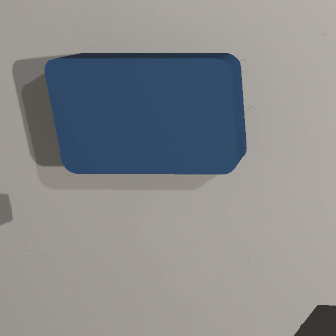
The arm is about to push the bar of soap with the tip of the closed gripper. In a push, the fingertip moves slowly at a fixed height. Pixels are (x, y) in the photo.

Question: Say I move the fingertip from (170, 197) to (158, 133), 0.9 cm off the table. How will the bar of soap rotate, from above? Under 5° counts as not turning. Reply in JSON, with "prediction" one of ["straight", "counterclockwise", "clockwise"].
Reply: {"prediction": "straight"}
